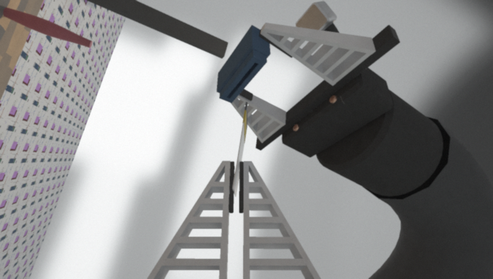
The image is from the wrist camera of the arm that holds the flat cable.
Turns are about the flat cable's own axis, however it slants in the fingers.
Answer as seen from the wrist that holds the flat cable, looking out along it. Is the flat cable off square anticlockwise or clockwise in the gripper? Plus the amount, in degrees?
Anticlockwise, 1°
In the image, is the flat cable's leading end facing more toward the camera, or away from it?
Away
